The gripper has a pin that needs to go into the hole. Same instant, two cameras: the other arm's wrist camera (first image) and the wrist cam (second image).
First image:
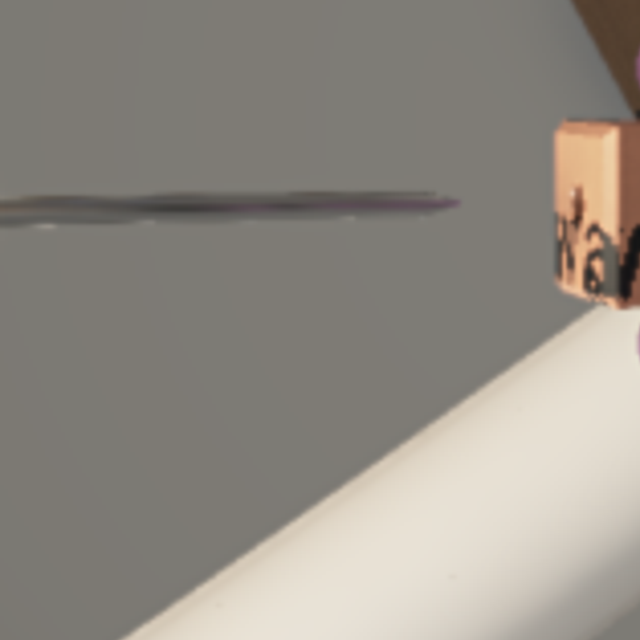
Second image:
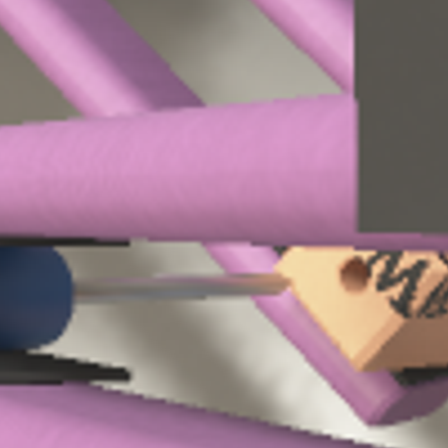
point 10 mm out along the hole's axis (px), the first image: [455, 206]
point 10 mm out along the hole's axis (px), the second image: [292, 279]
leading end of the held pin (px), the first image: [460, 203]
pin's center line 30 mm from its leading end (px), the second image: [86, 292]
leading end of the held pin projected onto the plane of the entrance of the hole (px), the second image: [352, 280]
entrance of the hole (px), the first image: [576, 204]
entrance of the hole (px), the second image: [352, 277]
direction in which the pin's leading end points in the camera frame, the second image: [0.70, 0.02, 0.71]
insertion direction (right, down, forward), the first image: [0.93, 0.00, 0.37]
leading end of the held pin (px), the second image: [295, 282]
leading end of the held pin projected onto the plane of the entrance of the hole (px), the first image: [575, 201]
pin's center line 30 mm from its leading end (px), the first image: [61, 210]

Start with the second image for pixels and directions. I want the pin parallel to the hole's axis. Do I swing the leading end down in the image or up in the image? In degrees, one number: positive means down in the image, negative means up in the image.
0
